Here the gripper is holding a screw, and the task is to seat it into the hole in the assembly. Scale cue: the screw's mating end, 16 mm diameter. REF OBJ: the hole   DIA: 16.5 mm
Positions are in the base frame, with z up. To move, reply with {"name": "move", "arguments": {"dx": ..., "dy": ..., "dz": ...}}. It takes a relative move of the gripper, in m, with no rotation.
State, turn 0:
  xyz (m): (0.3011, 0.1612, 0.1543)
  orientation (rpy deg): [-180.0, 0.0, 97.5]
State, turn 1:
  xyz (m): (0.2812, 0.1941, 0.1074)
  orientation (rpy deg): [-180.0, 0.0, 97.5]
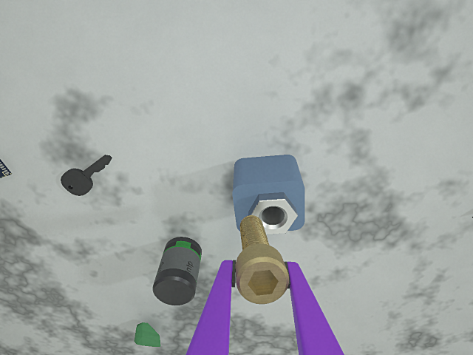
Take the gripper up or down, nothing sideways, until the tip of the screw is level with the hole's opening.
{"name": "move", "arguments": {"dx": 0.0000, "dy": 0.0000, "dz": -0.0095}}
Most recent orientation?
[-180.0, 0.0, 97.5]
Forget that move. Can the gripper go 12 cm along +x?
{"name": "move", "arguments": {"dx": 0.1200, "dy": 0.0000, "dz": 0.0000}}
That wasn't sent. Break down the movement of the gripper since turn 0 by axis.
(-0.0199, 0.0329, -0.0469)
